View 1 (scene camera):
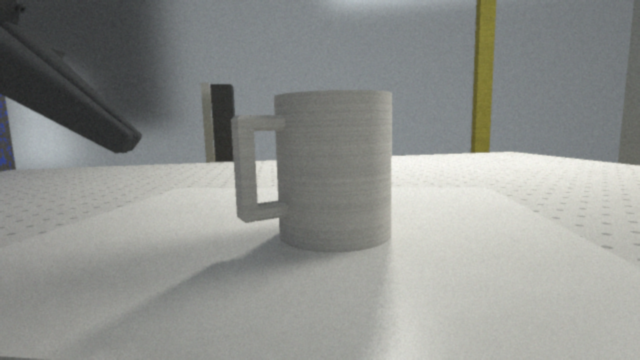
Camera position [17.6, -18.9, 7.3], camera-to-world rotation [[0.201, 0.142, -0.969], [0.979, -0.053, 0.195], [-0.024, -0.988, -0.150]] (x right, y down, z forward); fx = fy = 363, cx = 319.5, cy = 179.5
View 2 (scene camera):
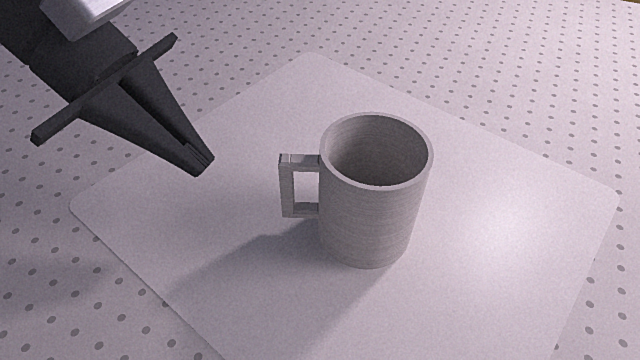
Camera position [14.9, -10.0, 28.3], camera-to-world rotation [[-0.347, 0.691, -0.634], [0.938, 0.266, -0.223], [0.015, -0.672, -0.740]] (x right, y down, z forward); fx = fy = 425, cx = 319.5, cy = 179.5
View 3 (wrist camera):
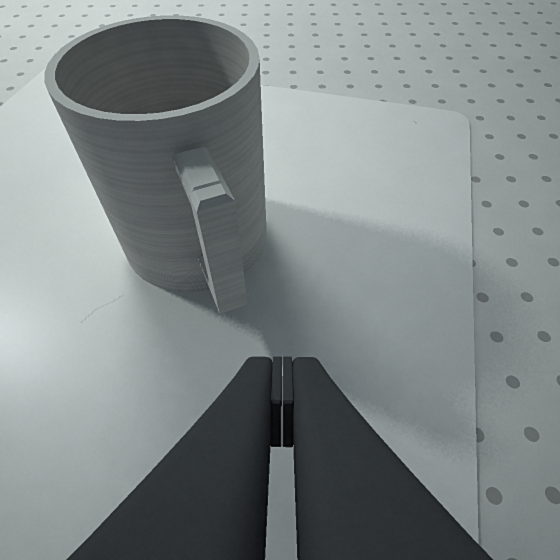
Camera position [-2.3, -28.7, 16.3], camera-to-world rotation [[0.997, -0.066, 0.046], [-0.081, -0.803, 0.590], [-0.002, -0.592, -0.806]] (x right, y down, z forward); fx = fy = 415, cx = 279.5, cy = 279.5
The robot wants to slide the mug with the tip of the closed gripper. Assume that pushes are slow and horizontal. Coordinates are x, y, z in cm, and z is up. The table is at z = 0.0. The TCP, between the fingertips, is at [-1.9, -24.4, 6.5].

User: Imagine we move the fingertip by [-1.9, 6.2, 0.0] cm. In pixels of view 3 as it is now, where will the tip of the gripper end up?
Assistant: [210, 208]

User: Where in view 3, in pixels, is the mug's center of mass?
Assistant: [186, 184]

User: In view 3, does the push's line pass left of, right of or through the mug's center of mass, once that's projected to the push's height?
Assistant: Through it

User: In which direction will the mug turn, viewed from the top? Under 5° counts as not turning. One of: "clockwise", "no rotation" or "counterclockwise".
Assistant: no rotation

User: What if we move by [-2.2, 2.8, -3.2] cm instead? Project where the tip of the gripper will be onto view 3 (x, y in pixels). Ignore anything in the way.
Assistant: [214, 343]

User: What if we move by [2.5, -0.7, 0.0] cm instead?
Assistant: [385, 395]

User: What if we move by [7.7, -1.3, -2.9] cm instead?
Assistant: [545, 435]

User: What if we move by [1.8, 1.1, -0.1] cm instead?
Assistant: [345, 333]
